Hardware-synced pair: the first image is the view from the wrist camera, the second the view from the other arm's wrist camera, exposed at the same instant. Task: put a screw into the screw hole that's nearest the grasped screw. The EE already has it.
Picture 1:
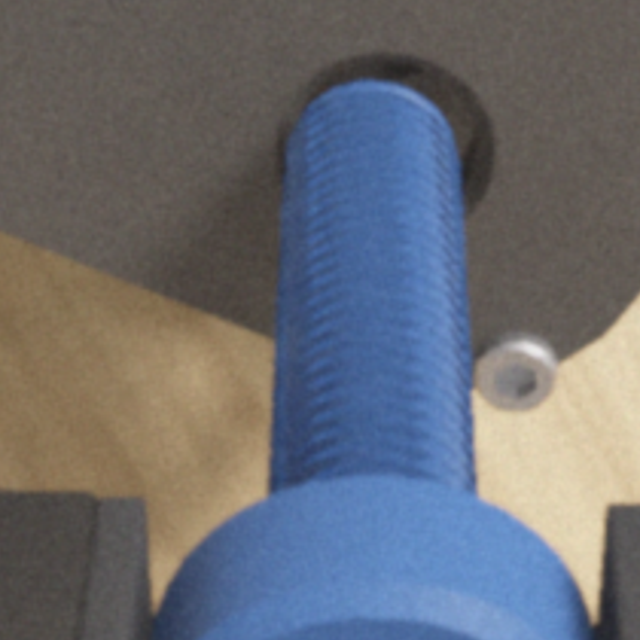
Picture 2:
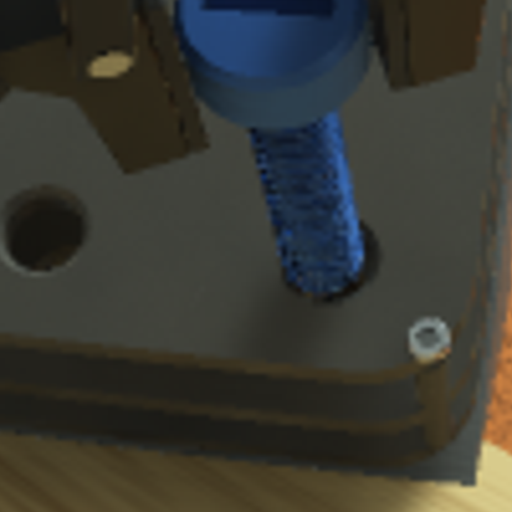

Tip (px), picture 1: [372, 158]
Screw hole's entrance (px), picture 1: [385, 154]
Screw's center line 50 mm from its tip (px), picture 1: [373, 588]
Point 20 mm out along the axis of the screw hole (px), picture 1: [385, 311]
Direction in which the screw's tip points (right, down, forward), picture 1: [-0.03, -0.63, 0.78]
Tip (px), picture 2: [323, 259]
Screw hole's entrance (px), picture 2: [329, 258]
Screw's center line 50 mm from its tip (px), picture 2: [284, 76]
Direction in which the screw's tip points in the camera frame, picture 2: [0.10, 0.50, 0.86]
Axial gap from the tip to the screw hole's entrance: 0 mm
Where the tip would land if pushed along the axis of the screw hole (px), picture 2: [323, 260]
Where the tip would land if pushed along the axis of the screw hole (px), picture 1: [372, 155]
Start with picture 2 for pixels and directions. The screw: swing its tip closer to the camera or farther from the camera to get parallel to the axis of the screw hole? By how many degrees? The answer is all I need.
Farther, 2 degrees
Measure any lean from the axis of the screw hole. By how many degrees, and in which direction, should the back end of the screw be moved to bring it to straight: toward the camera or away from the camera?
2°, toward the camera
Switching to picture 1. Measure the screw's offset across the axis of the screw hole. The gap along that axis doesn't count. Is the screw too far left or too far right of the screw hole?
left
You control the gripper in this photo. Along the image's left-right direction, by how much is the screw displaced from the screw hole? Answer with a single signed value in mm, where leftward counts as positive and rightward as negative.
+1 mm
